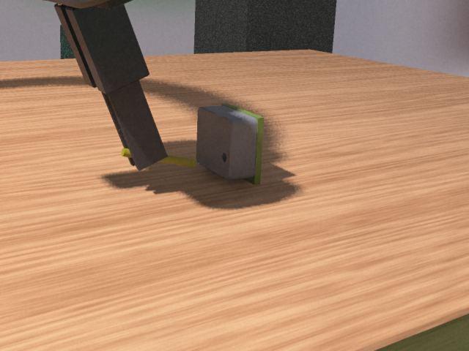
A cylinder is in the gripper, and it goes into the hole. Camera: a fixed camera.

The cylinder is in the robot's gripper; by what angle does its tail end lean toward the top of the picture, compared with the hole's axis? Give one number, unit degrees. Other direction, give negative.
13.0
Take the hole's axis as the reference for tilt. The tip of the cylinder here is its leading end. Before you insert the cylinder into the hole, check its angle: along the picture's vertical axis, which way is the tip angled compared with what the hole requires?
Down
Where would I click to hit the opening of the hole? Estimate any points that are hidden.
(224, 157)
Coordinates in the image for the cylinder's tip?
(194, 163)
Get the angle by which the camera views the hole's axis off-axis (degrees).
62.3 deg
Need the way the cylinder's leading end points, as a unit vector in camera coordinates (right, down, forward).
[0.87, 0.13, 0.48]
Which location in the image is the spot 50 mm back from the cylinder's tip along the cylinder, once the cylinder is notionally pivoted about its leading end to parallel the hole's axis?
(127, 169)
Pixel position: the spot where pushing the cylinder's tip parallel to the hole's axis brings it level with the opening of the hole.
(225, 160)
